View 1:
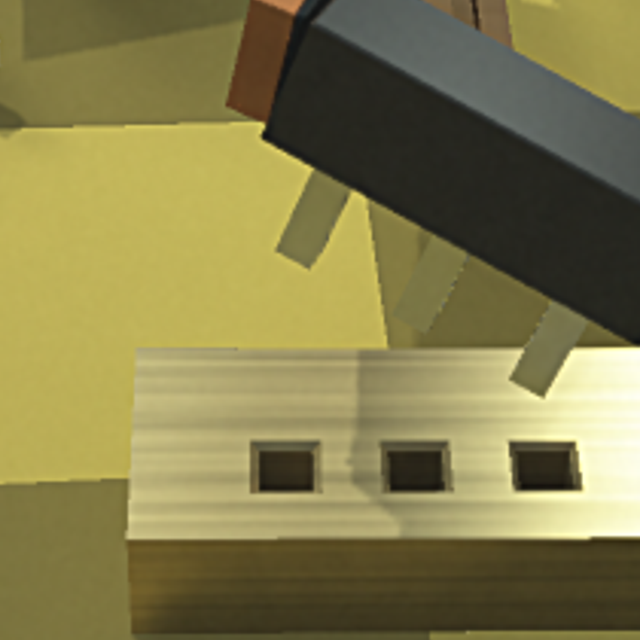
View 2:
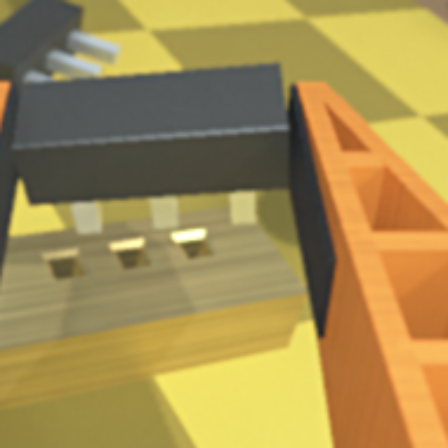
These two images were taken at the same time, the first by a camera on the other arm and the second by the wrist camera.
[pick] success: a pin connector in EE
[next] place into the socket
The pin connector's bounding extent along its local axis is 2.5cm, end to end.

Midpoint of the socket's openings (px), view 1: [416, 466]
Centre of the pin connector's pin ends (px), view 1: [414, 315]
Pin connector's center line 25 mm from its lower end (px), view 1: [527, 99]
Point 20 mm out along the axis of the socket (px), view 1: [428, 311]
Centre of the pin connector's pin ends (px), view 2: [166, 218]
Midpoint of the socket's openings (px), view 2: [133, 254]
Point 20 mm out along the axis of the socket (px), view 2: [154, 158]
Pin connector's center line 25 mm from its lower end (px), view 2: [148, 104]
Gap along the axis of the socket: 13 mm
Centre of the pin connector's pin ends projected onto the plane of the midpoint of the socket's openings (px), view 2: [151, 280]
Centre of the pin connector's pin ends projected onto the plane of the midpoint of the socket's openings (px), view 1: [407, 414]
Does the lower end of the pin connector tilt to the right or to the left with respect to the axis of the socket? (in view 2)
Right
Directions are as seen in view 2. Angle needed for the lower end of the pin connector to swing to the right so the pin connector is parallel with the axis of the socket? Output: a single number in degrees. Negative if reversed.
-14
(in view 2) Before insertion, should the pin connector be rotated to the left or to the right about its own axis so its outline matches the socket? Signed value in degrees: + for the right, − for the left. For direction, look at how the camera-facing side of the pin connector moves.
23
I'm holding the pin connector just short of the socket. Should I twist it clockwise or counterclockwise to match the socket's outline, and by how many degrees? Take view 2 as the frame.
Counterclockwise, 23 degrees.
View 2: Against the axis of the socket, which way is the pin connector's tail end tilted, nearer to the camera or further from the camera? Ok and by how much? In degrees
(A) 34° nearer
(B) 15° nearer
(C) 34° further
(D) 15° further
B
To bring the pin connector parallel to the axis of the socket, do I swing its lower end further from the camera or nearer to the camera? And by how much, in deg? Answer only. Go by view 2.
Nearer, 15°
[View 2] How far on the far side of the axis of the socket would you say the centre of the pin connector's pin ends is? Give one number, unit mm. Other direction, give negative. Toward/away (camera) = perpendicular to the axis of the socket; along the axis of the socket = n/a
-5
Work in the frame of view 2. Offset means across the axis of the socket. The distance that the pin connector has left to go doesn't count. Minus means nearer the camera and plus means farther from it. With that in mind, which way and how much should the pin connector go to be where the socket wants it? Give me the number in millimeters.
+5 mm
